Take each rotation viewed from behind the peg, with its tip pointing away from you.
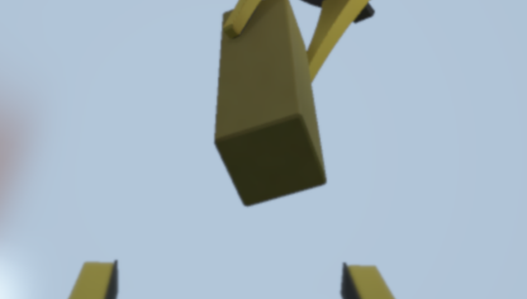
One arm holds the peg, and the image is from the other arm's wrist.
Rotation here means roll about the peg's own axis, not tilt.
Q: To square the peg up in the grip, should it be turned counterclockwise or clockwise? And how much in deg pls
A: clockwise, 19 degrees
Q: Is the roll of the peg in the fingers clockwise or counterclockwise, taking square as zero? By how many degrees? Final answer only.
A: counterclockwise, 19 degrees
